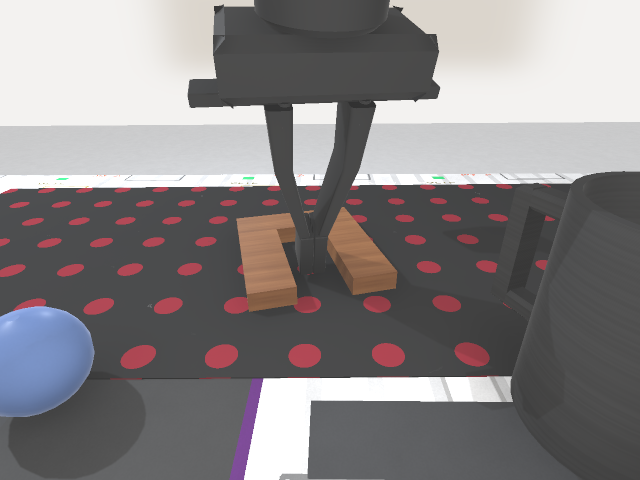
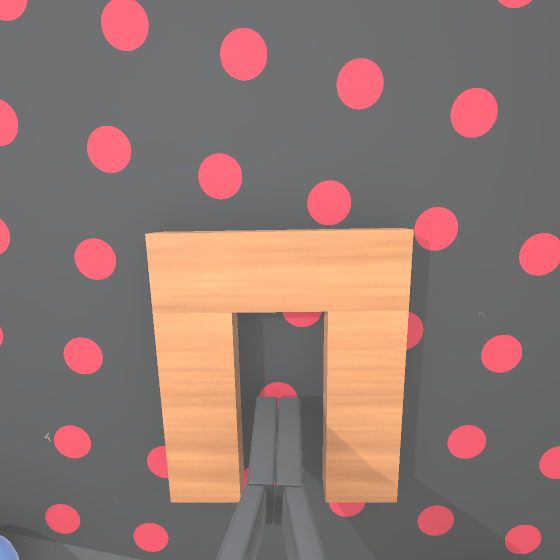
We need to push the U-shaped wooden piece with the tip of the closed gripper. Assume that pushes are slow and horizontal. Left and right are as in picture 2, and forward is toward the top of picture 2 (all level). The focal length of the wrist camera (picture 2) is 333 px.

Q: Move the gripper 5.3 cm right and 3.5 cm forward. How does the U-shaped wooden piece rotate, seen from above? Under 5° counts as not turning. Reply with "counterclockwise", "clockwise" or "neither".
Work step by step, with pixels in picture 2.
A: The push goes from [277, 417] to [422, 332].
In picture 2, it goes mostly right.
The center of mass is at [280, 357].
The push's line passes below the center of mass.
Pushing right, below the center of mass, turns it counterclockwise.
Answer: counterclockwise
